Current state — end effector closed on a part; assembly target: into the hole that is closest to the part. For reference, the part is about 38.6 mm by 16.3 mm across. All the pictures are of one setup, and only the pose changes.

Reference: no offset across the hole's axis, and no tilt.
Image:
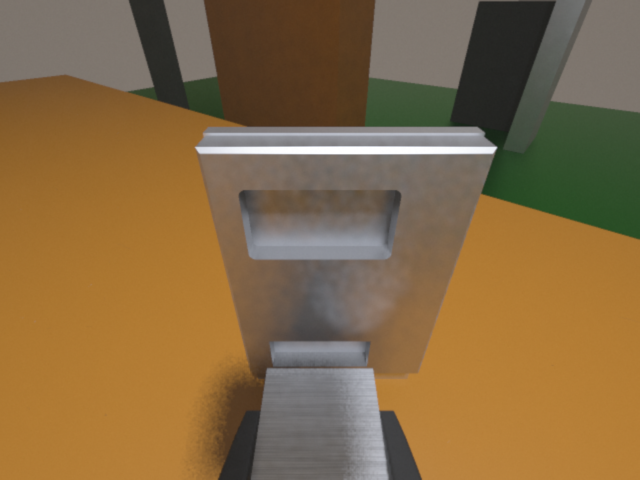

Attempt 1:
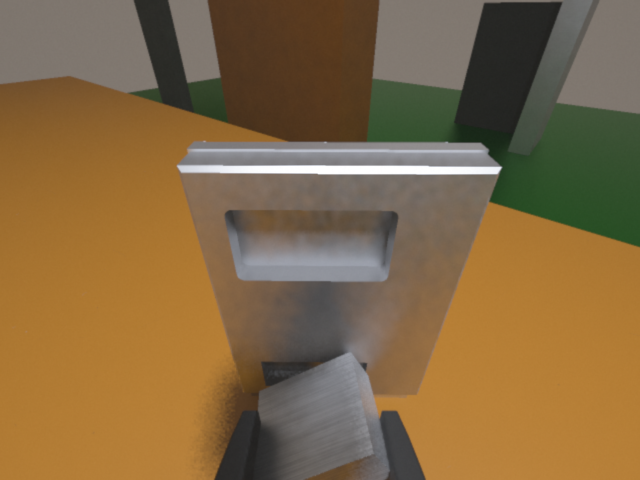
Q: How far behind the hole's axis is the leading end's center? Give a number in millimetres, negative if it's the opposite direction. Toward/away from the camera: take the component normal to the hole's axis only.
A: 0.0

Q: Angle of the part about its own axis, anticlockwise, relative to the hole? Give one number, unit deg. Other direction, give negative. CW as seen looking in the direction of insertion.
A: 27.5

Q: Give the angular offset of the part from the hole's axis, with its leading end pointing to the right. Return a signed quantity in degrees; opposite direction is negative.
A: -6.3

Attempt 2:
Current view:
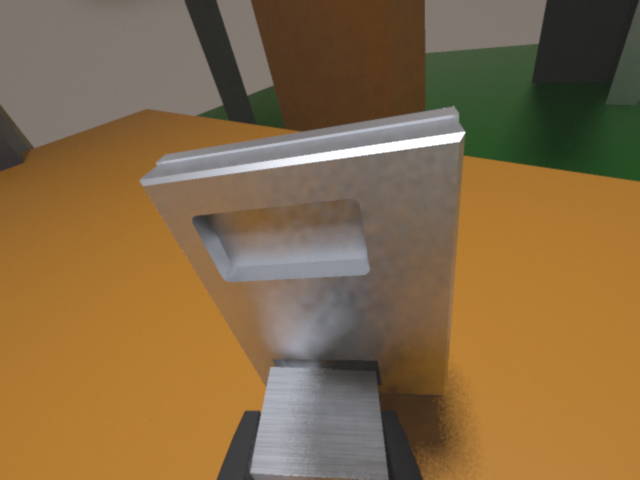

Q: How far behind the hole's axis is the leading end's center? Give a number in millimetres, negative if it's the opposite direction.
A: 2.5

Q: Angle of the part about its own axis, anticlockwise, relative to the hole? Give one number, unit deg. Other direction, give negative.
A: -11.8

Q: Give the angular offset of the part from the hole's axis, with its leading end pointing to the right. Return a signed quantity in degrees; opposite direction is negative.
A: -5.0

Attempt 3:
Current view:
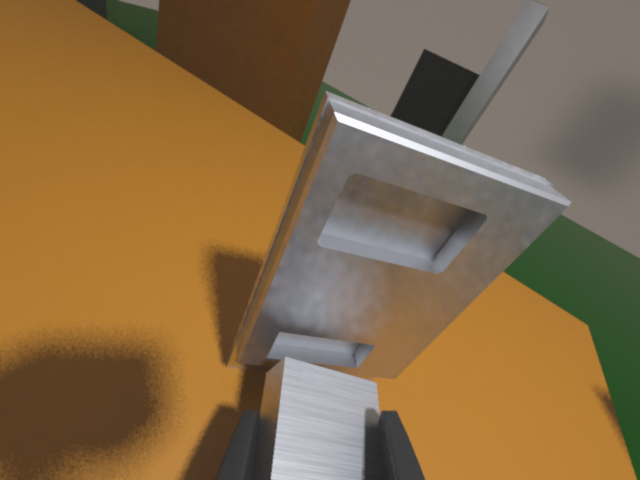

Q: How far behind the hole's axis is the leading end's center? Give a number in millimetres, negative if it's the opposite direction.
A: 2.0

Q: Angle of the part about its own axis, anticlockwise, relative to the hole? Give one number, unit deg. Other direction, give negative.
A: -8.8

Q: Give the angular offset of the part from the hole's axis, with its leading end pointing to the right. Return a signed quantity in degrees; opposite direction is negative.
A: 7.9

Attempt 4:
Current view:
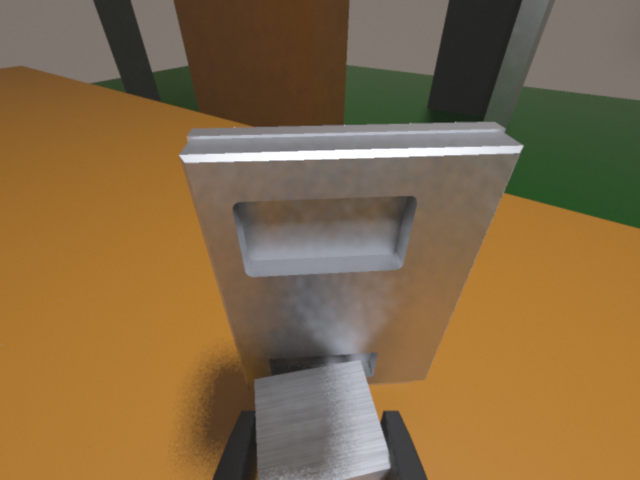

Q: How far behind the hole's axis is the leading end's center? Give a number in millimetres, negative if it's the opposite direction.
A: 1.7

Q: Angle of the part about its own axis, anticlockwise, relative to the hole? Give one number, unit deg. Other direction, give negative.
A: 0.0

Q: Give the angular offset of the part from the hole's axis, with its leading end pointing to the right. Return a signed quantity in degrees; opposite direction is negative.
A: -7.0

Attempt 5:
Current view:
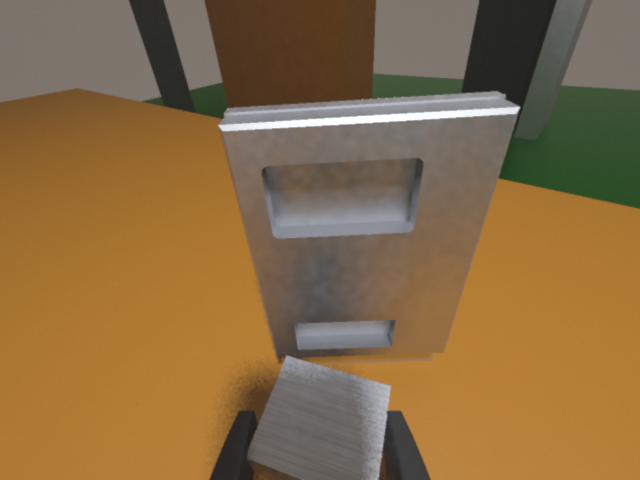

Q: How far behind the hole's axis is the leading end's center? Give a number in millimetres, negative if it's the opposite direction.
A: 4.3

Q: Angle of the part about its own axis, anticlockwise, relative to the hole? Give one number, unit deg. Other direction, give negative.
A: -3.3

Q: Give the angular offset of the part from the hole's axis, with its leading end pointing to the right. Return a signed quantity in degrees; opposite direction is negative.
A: 17.3

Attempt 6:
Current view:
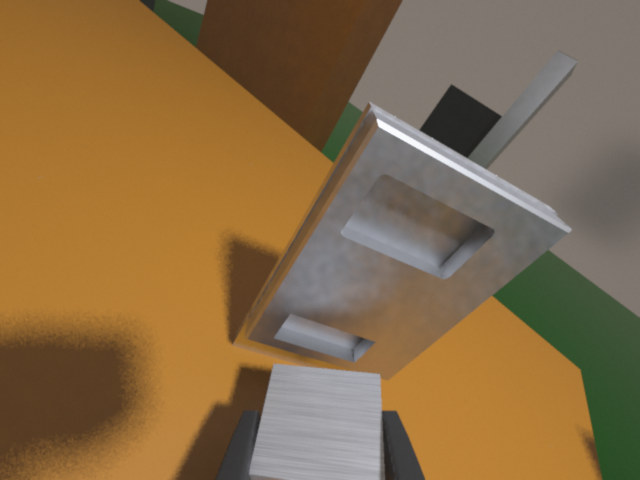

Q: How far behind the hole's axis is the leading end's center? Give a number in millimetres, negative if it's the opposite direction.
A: -0.3

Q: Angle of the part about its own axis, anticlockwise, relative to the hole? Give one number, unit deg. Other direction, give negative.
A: 27.4

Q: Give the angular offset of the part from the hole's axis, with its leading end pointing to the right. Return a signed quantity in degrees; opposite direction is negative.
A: 6.0

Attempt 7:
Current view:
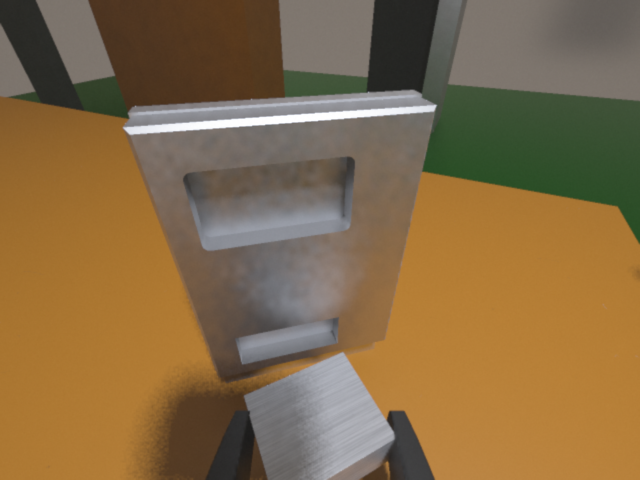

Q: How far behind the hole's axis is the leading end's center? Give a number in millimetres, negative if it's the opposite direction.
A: 7.4

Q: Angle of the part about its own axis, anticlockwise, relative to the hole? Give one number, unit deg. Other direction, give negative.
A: 0.0

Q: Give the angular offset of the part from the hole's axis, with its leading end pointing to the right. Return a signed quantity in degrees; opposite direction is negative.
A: -11.7
